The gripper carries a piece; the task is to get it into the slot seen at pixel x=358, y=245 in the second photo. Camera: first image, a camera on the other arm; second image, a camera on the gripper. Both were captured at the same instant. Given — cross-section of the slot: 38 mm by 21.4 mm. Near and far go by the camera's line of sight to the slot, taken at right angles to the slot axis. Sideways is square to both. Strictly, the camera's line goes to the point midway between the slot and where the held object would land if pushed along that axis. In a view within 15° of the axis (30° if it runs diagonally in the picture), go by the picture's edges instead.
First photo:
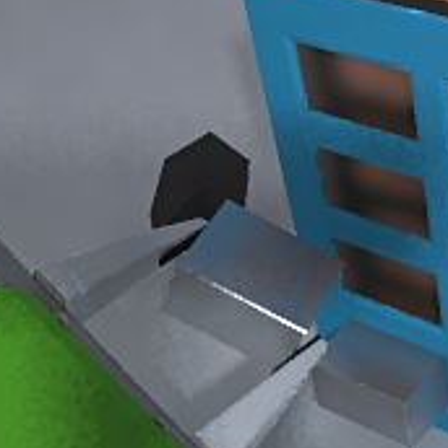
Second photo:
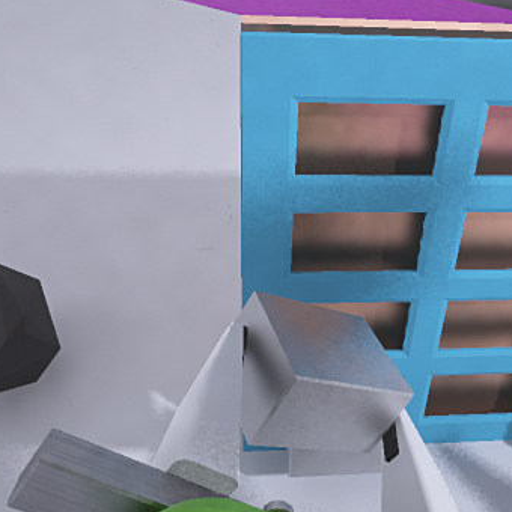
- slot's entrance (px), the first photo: (369, 195)
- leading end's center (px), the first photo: (276, 252)
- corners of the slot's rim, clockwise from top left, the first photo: (311, 146), (421, 182), (429, 244), (323, 207)
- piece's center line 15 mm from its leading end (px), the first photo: (254, 287)
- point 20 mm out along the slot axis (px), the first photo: (323, 234)
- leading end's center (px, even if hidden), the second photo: (291, 332)
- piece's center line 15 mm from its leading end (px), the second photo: (313, 374)
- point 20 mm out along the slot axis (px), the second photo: (369, 292)
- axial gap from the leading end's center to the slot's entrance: 20.1 mm
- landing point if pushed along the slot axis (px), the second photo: (288, 282)
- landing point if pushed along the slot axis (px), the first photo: (322, 214)
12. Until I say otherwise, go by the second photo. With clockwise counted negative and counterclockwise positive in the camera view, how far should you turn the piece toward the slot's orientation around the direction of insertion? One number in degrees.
+31°
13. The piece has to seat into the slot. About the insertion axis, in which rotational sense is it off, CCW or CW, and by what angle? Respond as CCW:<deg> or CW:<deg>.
CW:31
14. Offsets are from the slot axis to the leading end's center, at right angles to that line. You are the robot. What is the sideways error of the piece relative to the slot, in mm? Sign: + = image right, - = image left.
-21.7 mm
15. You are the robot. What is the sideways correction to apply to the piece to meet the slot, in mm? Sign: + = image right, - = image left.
+21.7 mm
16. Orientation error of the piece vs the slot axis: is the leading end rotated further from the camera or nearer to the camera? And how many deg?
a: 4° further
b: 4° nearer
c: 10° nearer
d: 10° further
b
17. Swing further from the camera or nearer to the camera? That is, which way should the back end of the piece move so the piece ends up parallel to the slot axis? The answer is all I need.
nearer
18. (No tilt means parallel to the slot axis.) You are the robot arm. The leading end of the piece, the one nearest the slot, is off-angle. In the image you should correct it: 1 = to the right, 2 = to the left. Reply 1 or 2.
1
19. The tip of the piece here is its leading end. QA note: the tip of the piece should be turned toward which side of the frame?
Right
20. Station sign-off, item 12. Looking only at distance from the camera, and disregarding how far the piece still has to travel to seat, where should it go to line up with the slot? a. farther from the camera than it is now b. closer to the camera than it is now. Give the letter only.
b
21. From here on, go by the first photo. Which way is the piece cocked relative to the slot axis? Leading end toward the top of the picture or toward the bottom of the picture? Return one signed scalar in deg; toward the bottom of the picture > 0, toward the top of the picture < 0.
-13
